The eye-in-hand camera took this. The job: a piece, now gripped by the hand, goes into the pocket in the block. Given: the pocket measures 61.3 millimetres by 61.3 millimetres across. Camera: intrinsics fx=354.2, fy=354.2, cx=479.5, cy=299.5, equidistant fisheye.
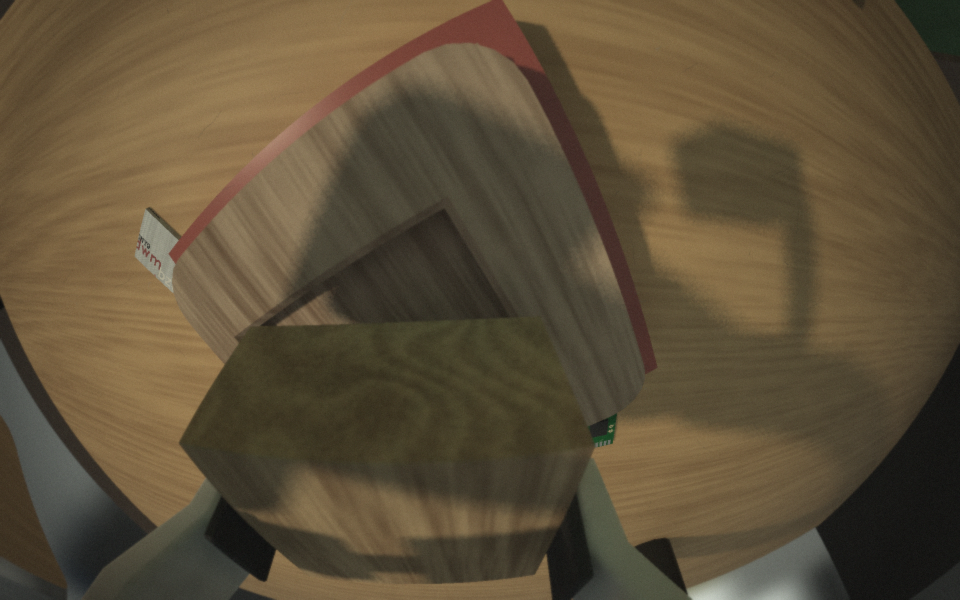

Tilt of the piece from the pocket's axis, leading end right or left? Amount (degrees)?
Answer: left, 4 deg
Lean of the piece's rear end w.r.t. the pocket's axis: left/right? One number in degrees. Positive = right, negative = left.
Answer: +4
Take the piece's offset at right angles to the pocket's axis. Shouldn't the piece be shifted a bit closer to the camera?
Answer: Yes
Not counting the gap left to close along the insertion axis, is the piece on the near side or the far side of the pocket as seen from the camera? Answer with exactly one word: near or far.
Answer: far
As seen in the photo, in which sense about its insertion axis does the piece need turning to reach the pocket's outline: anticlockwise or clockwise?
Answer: anticlockwise
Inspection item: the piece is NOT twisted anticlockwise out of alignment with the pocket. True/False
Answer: True
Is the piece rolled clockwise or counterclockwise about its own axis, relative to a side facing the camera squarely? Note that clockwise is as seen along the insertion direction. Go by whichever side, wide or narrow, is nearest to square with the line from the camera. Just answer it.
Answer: counterclockwise
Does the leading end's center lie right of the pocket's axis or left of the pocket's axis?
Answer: right
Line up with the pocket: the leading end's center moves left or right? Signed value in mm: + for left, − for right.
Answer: +2
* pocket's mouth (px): x=402, y=382
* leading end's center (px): x=404, y=424
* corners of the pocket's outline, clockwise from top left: x=242, y=339, x=443, y=210, x=564, y=411, x=384, y=474
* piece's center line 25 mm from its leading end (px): x=398, y=527
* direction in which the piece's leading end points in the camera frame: [-0.10, -0.50, 0.86]
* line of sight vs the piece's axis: 50 deg
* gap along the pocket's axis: 12 mm
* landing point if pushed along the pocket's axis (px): x=410, y=388
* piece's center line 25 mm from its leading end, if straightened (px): x=389, y=526
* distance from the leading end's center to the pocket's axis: 3 mm
